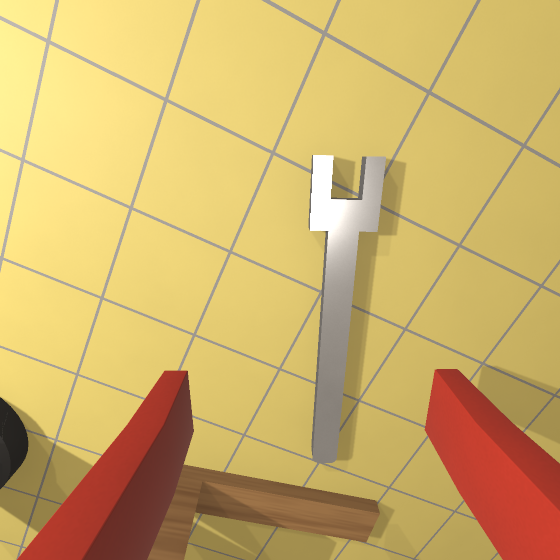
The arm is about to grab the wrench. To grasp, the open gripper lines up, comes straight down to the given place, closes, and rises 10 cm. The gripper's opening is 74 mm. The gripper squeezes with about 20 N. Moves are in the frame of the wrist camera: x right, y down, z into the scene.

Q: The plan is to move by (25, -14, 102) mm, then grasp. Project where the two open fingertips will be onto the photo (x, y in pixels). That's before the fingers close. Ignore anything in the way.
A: (275, 319) and (397, 318)

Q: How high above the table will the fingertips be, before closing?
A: 3 mm

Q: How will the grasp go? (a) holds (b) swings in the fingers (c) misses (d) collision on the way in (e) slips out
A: a

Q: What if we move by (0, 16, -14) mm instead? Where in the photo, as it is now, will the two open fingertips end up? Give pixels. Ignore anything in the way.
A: (178, 477) and (450, 475)

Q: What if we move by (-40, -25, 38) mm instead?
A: (119, 310) and (295, 309)
